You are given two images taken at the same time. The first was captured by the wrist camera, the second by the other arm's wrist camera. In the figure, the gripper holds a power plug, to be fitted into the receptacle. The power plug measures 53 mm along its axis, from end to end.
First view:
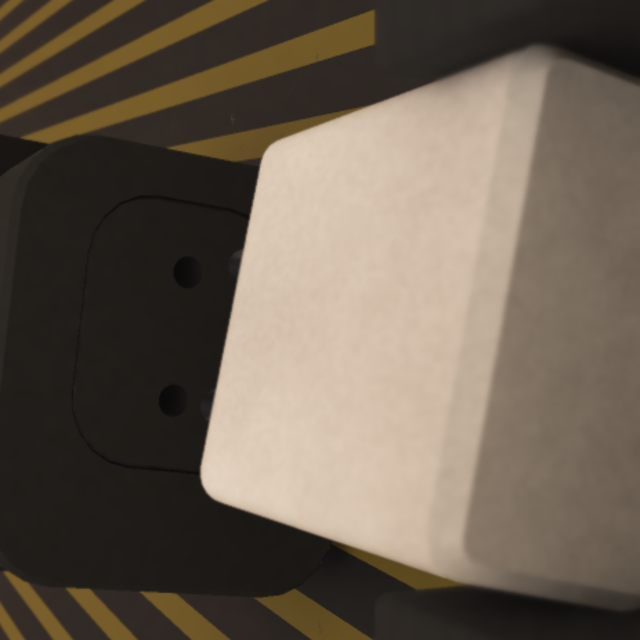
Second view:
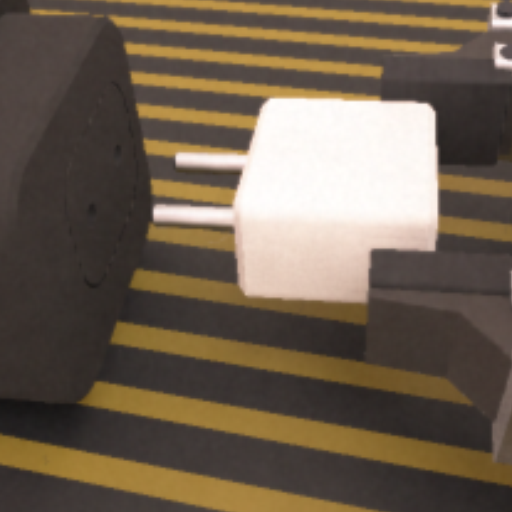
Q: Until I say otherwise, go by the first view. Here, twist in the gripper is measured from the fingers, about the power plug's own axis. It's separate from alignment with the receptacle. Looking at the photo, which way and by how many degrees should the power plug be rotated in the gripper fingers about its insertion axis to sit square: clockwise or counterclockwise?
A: counterclockwise, 12.7°
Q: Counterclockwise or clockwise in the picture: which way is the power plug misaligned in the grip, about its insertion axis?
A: clockwise
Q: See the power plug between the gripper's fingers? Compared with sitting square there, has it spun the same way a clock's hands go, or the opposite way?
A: It has spun the same way as a clock's hands, by 12.7°.
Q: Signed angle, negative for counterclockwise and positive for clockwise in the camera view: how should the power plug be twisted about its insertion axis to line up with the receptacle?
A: -5.5°
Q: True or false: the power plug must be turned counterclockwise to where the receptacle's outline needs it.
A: True
